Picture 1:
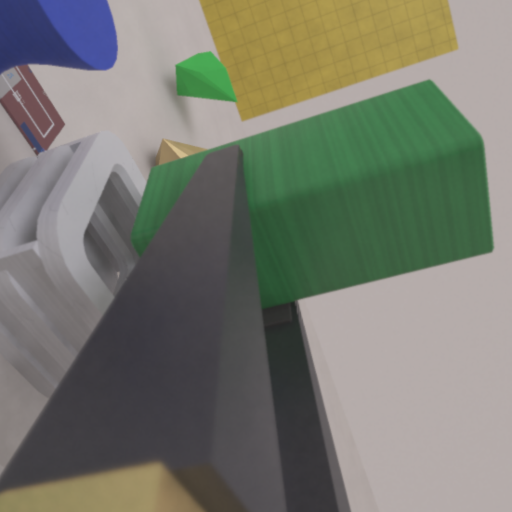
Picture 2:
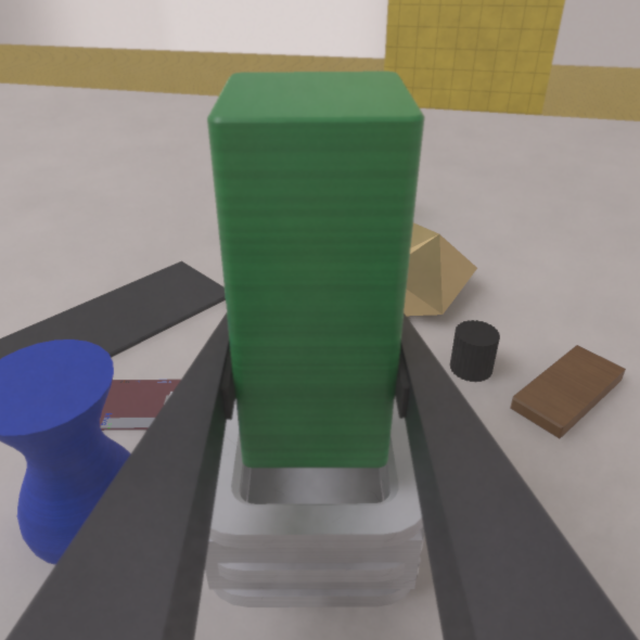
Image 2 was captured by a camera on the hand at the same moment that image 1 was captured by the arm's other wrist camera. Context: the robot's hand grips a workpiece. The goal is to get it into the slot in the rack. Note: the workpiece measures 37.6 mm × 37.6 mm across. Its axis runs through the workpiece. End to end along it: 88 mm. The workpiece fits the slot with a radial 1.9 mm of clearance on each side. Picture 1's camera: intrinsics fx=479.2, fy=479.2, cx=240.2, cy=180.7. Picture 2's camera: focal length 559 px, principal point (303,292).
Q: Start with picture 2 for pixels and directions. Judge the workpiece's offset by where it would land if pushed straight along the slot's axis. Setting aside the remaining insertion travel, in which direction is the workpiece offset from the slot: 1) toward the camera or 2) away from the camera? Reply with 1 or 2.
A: 1
